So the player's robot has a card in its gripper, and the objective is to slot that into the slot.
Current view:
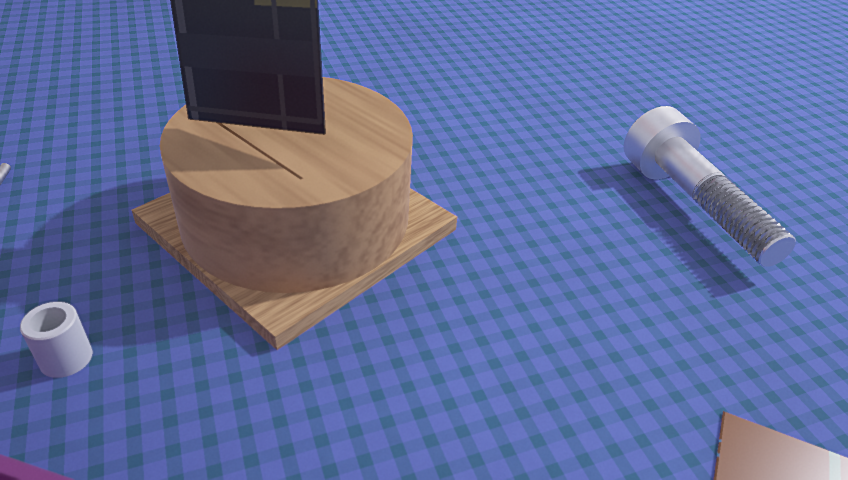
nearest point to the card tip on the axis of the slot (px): [249, 127]
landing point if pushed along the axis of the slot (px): [256, 144]

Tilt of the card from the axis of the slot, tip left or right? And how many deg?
1° left
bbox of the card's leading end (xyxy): [191, 119, 322, 134]

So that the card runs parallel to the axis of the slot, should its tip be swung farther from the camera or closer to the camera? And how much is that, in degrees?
16° farther

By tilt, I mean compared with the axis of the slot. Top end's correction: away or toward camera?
toward

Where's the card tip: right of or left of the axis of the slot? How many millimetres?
1.7 mm right

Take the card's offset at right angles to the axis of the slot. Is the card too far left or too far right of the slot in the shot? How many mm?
Right, 1.7 mm
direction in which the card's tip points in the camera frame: [-0.01, 0.90, 0.43]
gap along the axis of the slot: 7.1 mm

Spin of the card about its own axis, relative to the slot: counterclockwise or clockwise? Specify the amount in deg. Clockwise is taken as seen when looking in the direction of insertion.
23° counterclockwise

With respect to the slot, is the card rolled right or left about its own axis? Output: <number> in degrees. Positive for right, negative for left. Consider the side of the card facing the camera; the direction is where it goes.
23
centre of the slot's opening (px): [251, 145]
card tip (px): [254, 126]
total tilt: 16°
